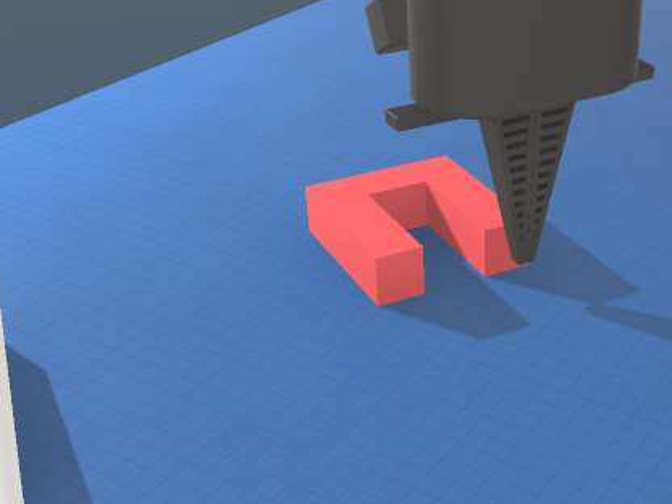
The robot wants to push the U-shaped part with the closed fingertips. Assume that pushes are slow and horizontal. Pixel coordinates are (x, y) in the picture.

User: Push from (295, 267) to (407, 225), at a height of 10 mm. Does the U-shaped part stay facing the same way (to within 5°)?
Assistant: Yes.
